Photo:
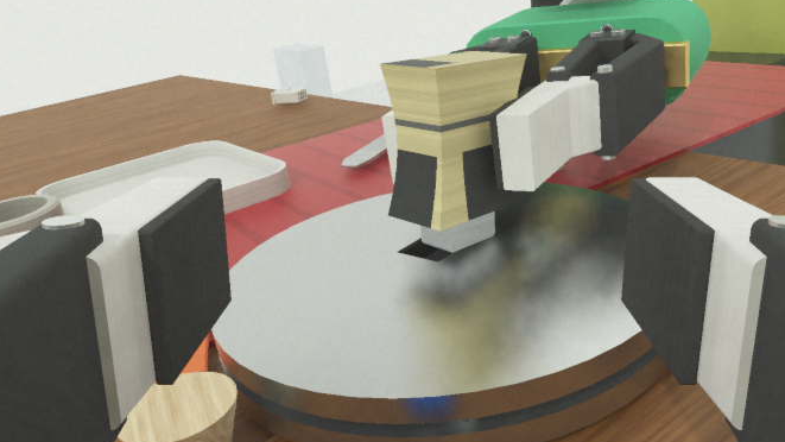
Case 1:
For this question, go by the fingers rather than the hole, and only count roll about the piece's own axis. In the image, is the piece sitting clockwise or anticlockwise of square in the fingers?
clockwise

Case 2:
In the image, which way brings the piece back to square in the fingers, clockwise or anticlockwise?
anticlockwise

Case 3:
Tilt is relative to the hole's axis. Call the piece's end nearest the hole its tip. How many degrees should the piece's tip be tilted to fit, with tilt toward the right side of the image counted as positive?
6°

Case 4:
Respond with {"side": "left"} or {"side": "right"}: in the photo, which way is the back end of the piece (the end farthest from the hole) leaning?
{"side": "right"}

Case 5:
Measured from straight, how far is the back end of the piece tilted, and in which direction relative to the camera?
3°, away from the camera

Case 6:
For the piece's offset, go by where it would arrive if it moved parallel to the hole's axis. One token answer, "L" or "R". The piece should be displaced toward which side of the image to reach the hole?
L

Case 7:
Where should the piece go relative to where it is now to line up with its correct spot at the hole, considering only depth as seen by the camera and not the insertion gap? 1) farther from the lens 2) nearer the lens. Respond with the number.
1

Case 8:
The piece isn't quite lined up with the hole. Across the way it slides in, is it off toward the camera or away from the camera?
toward

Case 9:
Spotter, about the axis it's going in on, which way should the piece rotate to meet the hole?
Counterclockwise

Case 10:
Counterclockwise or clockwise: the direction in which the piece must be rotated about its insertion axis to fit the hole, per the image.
counterclockwise
